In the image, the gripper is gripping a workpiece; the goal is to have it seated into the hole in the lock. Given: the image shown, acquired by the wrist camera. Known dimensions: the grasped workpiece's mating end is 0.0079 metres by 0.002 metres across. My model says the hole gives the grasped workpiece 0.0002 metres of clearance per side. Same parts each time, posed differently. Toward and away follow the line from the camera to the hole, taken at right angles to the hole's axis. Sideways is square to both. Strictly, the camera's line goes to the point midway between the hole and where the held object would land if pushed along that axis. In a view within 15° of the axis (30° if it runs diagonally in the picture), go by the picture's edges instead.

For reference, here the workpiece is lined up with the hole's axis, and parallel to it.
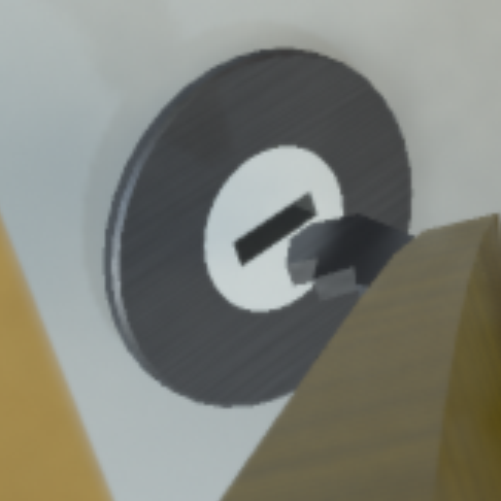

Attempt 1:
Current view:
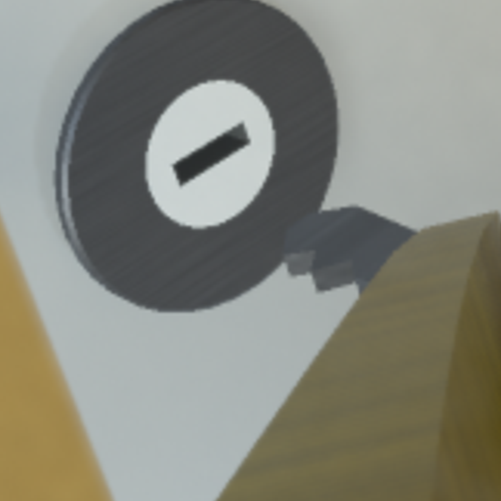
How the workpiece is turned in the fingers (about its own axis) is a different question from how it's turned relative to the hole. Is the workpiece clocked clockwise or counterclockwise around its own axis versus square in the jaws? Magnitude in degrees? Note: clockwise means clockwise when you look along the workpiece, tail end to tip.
0°
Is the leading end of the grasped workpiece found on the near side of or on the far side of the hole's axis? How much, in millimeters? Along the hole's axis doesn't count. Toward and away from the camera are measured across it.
2.8 mm to the near side
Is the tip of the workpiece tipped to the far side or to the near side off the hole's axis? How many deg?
1° to the near side
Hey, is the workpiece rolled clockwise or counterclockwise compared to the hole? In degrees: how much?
0°
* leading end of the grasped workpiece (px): x=301, y=231
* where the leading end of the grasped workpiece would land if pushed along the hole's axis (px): x=174, y=176
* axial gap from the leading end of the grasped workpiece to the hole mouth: 21.2 mm

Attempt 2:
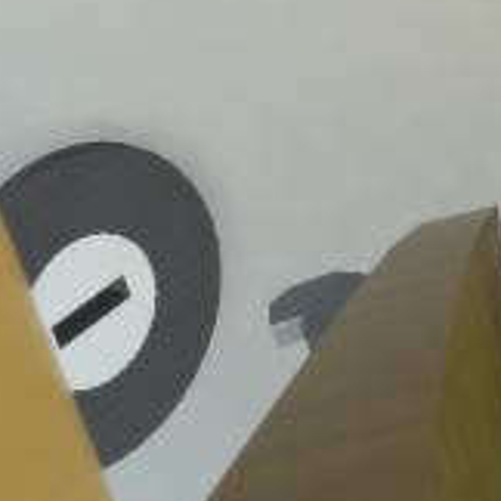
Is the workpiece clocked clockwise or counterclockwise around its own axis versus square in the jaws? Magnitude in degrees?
1° clockwise
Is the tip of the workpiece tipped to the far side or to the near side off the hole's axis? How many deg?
4° to the far side
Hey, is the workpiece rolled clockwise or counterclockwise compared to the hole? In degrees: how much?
1° clockwise
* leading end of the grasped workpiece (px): x=283, y=306
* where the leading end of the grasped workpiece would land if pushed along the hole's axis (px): x=113, y=252
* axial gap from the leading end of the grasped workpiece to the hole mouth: 24.5 mm

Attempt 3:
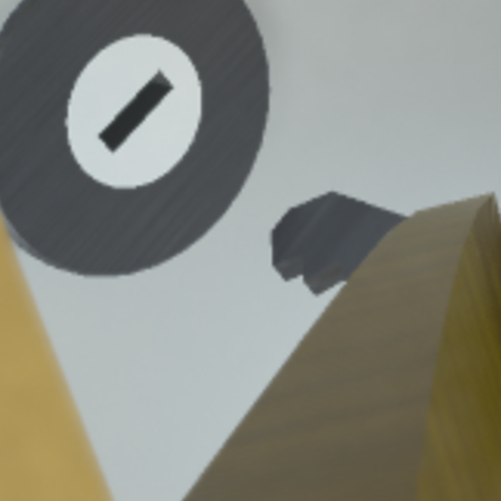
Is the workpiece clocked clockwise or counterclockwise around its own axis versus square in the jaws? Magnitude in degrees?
19° counterclockwise
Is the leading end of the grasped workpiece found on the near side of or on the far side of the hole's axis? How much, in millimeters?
4.1 mm to the far side
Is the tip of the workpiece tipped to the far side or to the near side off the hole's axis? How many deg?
2° to the near side
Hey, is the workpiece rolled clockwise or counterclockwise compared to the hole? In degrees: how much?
1° counterclockwise
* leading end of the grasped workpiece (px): x=286, y=228
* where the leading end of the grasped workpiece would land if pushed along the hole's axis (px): x=150, y=179
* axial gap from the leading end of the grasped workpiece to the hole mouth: 21.6 mm

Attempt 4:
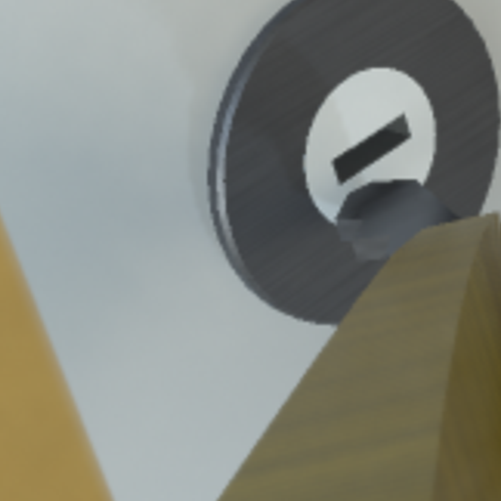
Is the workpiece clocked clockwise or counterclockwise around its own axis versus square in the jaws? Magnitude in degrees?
1° clockwise
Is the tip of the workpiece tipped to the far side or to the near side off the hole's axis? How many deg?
10° to the far side
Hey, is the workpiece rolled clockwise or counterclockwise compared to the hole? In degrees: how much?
1° clockwise
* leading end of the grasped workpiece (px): x=364, y=196
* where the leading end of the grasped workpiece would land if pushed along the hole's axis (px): x=360, y=195
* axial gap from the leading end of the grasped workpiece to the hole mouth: 0.5 mm

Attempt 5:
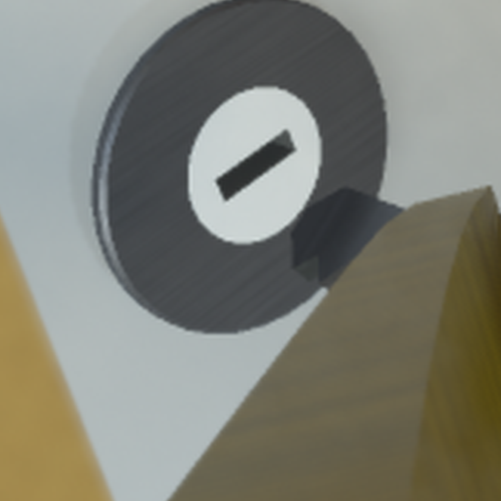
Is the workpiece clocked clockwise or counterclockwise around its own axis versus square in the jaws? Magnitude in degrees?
28° counterclockwise
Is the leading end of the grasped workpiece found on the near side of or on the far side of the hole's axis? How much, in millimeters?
0.7 mm to the near side
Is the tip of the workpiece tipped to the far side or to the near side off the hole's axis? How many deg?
2° to the far side
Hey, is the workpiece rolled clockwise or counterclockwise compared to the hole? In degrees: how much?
25° counterclockwise
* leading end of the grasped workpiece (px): x=307, y=226
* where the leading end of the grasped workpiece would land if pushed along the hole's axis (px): x=235, y=195
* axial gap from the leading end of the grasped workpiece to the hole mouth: 11.2 mm

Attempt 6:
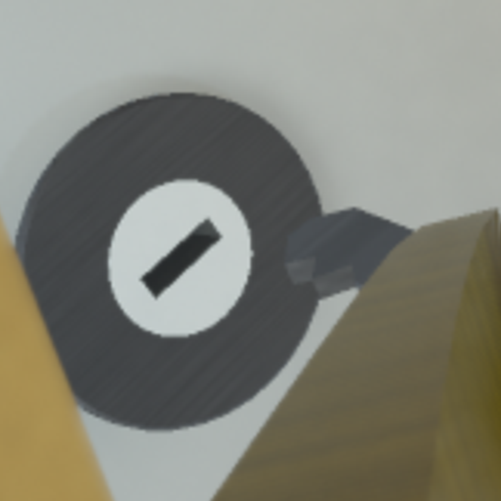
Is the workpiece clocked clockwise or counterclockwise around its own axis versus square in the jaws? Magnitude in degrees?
5° counterclockwise
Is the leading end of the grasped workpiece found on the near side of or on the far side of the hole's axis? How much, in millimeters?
2.5 mm to the far side
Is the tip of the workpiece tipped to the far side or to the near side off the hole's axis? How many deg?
12° to the near side
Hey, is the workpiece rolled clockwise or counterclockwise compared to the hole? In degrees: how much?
6° clockwise
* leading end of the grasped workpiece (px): x=303, y=237
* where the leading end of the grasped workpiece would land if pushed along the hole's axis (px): x=211, y=229
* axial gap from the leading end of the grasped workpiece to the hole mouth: 20.5 mm

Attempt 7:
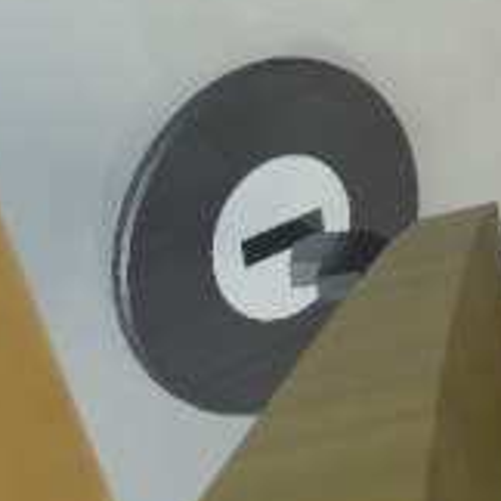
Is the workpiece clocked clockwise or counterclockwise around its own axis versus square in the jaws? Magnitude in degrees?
11° clockwise
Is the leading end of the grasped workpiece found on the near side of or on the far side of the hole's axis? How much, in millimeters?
0.2 mm to the near side
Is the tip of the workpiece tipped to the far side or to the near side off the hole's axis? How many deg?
0°
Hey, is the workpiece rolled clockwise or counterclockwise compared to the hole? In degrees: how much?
0°
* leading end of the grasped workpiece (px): x=307, y=249
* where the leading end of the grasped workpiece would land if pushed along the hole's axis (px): x=281, y=237
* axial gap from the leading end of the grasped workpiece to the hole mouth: 3.9 mm
